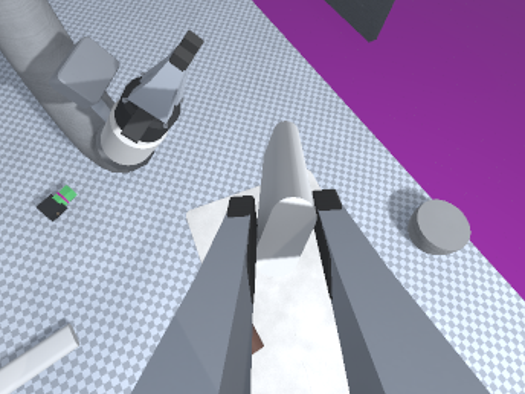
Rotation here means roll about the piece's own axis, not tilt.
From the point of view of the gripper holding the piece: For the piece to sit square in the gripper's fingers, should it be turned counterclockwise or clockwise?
counterclockwise
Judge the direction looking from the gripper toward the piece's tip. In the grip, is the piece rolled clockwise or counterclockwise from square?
clockwise
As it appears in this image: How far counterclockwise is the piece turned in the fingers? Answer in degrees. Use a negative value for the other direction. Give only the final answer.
-24.8
